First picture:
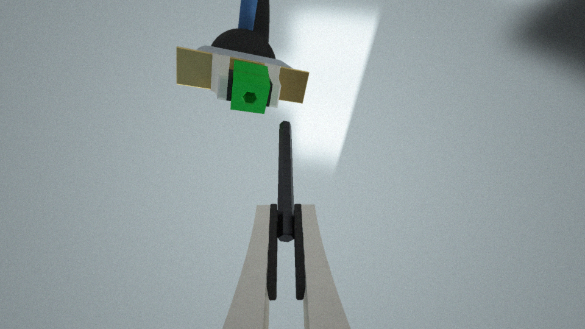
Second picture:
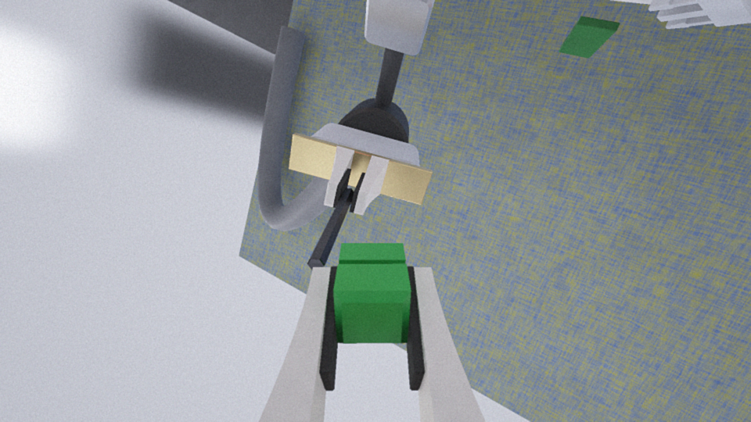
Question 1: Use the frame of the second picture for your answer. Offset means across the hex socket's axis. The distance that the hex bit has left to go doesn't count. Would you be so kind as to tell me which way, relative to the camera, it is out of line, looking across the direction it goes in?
Away from the camera
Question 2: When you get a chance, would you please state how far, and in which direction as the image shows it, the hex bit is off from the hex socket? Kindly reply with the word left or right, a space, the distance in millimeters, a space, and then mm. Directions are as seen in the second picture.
left 19 mm
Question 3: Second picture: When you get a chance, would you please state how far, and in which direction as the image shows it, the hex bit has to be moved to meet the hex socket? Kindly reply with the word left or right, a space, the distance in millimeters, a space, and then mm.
right 19 mm
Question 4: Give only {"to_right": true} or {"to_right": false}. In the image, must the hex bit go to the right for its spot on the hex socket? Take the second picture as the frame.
{"to_right": true}
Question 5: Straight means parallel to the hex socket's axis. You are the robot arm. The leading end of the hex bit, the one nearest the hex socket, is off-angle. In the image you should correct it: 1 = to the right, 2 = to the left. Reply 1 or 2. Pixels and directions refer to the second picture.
1
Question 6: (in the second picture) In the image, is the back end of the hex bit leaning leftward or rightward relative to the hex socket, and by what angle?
Rightward, 6°
